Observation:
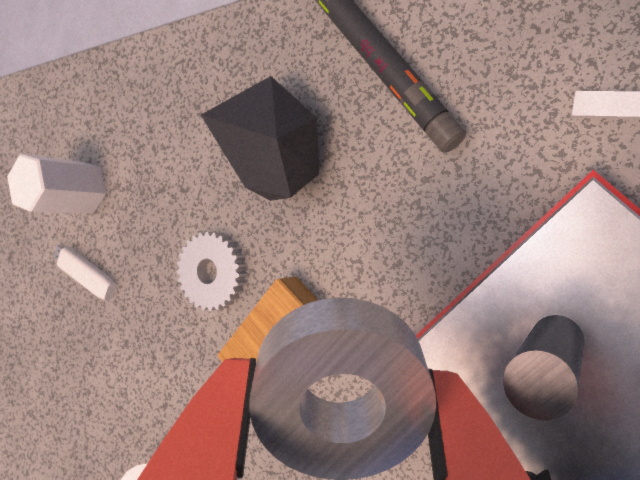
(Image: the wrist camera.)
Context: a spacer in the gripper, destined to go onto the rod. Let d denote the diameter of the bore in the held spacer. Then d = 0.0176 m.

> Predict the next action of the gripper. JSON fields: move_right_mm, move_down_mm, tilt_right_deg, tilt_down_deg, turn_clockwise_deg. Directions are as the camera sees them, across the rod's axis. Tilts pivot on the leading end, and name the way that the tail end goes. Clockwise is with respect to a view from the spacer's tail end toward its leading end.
{"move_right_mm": 40.0, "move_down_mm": 3.2, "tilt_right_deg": -26, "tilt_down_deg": -21, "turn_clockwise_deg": 0}
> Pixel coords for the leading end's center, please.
[340, 371]
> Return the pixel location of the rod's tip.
[539, 385]
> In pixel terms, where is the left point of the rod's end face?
[503, 380]
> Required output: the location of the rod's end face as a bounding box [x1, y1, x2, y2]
[503, 350, 577, 420]
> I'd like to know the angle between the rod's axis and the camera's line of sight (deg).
16
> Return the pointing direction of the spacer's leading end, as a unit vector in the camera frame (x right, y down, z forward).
[0.00, -0.38, 0.93]
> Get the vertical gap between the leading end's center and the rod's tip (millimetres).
21.1
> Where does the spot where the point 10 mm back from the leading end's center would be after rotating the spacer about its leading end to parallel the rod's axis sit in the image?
[319, 382]
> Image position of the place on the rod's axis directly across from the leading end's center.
[528, 413]
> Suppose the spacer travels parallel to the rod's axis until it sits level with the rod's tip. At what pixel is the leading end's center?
[374, 352]
